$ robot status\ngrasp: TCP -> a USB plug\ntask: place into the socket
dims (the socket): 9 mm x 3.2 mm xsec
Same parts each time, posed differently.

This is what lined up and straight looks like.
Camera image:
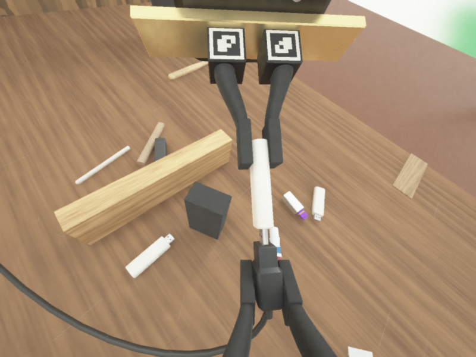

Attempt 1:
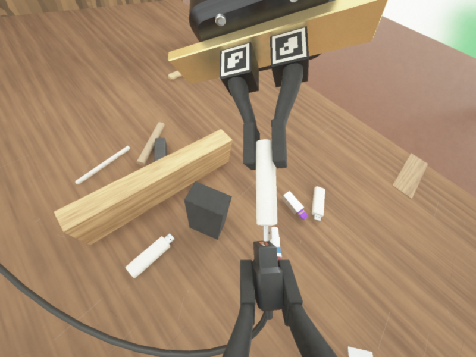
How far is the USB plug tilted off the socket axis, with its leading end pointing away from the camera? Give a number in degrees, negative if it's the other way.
-3
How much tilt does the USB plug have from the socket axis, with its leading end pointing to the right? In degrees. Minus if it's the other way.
-3
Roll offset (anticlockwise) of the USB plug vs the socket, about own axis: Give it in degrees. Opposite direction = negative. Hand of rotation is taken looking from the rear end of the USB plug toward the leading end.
-28
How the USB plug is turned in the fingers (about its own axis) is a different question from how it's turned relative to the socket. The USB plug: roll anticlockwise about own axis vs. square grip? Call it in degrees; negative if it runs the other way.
-5
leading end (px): (267, 240)
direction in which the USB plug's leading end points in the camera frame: [-0.01, 0.99, -0.17]

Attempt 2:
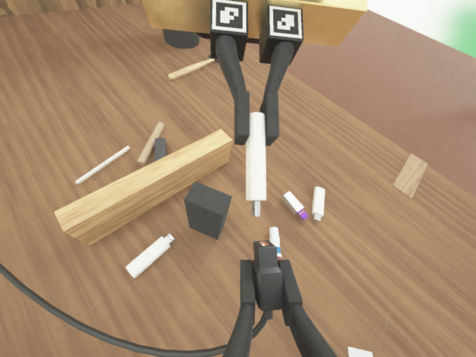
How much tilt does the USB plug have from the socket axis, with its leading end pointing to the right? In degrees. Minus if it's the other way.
-3
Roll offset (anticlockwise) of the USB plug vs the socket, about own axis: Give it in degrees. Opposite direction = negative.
2
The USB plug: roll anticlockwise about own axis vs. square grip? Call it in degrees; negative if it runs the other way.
0
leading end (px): (255, 216)
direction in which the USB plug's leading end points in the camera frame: [0.00, 0.99, -0.12]

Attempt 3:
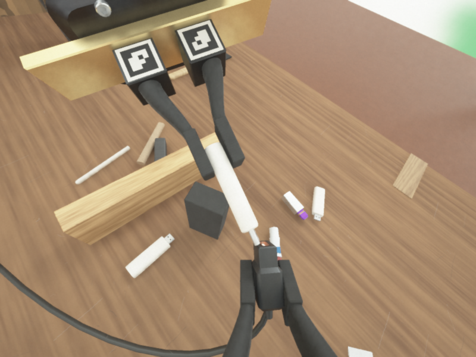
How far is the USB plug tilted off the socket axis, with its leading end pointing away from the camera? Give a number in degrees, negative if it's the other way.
4
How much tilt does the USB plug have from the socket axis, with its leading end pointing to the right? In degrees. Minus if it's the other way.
22
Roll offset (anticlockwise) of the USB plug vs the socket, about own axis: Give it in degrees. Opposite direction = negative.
-9
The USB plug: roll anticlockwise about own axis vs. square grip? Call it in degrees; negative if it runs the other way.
-9
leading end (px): (257, 242)
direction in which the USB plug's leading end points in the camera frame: [0.42, 0.90, -0.08]
